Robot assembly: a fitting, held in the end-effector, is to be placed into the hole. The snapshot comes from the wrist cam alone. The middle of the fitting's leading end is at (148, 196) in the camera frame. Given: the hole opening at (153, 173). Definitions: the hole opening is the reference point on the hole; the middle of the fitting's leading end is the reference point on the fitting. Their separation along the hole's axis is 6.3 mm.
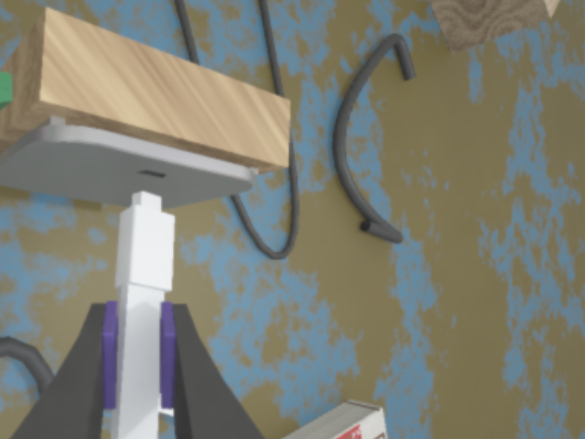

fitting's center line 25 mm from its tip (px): (142, 300)
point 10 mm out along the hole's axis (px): (150, 214)
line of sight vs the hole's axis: 75°
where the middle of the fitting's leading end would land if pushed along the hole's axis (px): (150, 169)
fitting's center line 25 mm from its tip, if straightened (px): (143, 303)
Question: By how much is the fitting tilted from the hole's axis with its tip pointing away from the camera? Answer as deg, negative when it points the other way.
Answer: 12
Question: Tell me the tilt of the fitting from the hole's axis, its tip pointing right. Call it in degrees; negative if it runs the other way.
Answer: 0
